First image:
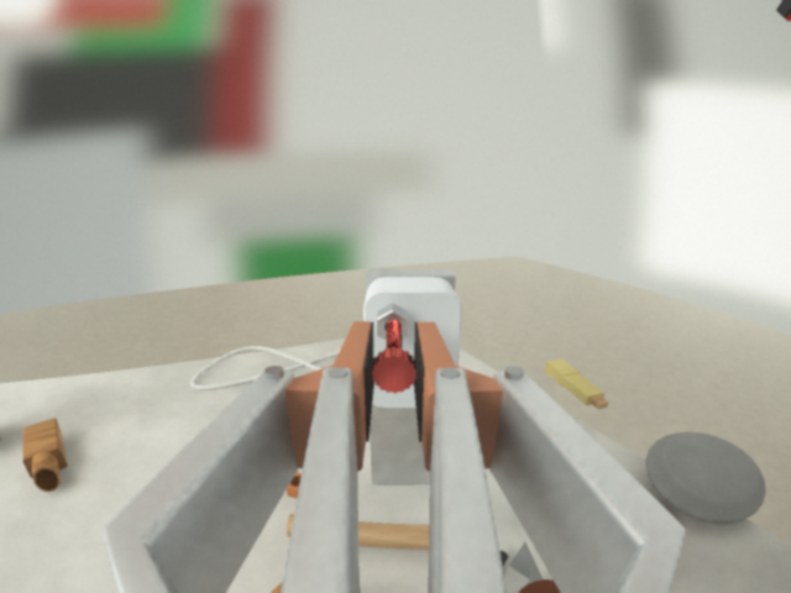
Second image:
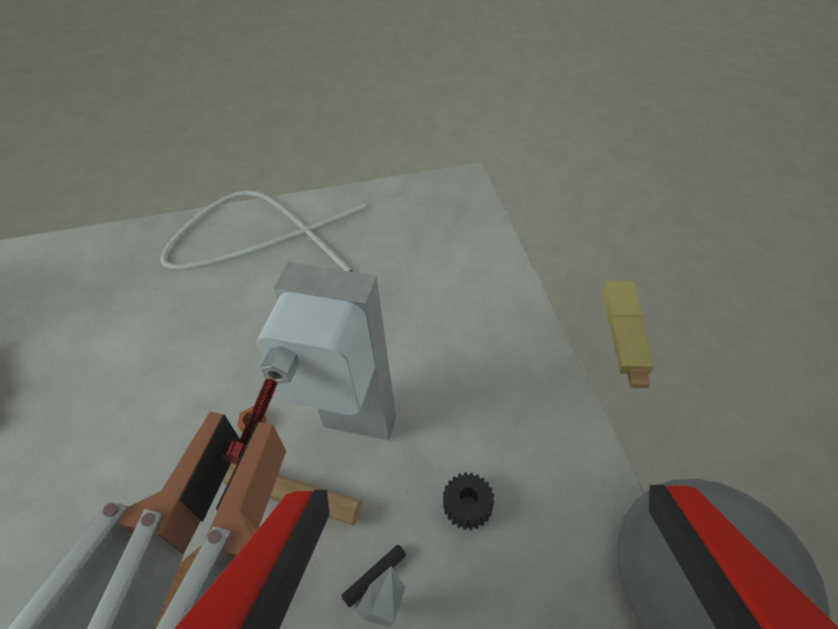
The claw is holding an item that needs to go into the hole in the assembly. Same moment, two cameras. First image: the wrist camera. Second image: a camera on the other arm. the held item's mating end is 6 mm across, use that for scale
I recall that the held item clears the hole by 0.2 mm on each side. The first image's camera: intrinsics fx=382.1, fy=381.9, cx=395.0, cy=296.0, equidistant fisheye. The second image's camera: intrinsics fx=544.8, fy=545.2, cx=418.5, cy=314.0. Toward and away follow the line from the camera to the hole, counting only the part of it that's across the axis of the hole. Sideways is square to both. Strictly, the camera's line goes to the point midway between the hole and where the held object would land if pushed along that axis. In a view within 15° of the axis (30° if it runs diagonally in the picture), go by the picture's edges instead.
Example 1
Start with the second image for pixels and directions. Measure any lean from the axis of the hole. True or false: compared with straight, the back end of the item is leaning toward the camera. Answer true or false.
false
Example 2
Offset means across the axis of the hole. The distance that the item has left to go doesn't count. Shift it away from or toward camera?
Away
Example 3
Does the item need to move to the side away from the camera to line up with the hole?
Yes
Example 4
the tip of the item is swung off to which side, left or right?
left
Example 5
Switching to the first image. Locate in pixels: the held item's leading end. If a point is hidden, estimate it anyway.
[394, 326]
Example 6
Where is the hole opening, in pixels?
[392, 327]
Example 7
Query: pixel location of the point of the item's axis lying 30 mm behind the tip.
[394, 365]
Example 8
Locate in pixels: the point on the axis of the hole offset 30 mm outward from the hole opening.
[391, 357]
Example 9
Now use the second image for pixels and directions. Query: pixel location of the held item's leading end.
[271, 381]
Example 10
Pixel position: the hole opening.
[275, 375]
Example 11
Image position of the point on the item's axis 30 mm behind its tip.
[244, 446]
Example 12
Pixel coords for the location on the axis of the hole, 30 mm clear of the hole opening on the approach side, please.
[246, 436]
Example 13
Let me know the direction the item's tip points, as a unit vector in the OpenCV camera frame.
[0.23, -0.82, 0.53]
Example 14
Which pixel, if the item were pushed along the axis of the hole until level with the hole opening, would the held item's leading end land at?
[275, 373]
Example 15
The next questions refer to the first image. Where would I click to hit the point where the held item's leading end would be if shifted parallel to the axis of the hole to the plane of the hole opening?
[394, 322]
